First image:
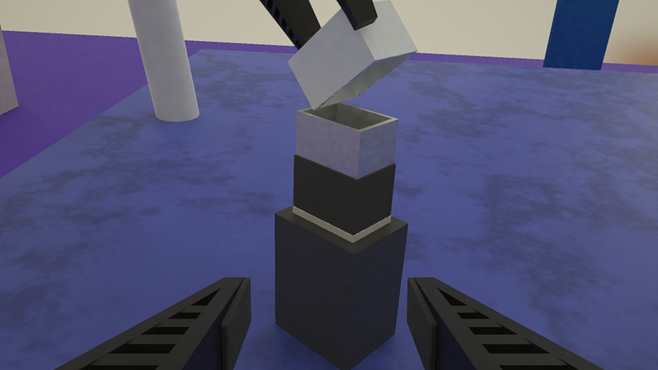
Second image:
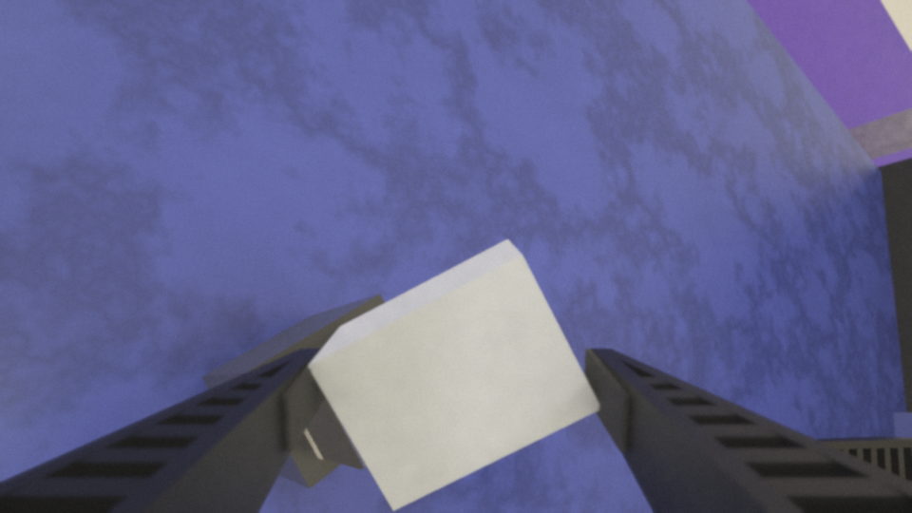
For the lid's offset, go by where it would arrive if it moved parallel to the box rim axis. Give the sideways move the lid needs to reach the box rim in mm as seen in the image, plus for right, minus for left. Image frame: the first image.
-7.8 mm

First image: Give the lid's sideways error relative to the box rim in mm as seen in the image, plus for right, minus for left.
+7.8 mm

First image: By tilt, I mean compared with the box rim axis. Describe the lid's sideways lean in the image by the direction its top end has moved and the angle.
Left, 31.7°

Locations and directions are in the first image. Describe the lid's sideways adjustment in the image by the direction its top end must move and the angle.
Right, 31.7°

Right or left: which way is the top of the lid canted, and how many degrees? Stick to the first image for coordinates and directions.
Left, 31.7 degrees

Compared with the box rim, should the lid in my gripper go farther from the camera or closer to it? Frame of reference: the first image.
It should go closer to the camera.

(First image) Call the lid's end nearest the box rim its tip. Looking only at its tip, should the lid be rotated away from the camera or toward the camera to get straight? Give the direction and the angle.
Away from the camera, 27.5°

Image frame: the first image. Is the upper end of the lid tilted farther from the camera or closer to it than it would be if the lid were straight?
farther

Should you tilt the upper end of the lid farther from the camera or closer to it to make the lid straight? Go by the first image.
closer
